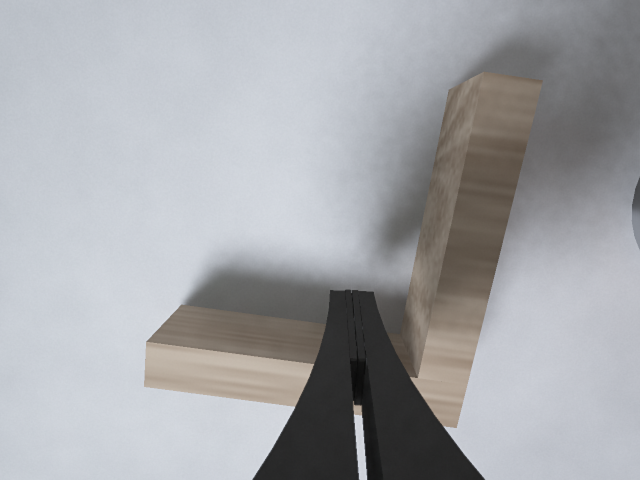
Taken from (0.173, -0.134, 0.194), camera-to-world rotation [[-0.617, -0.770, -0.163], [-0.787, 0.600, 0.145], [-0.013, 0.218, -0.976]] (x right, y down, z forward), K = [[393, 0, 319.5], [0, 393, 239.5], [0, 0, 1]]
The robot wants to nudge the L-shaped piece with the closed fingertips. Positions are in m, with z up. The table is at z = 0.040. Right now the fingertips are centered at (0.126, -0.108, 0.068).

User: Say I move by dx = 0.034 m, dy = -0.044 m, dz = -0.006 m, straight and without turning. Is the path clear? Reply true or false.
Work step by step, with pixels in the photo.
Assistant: Path of the gripper's tip: (350, 310) to (394, 147)
Height above the table: 0.028 m to 0.022 m
Nothing is in the way.
Answer: true

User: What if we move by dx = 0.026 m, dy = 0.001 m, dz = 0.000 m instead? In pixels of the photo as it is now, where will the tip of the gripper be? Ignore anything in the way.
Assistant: (299, 254)

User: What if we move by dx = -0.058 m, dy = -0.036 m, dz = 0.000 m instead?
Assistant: (529, 373)

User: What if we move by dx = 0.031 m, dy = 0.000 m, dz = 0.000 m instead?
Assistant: (292, 239)

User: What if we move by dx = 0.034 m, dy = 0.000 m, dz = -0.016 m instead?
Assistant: (290, 223)
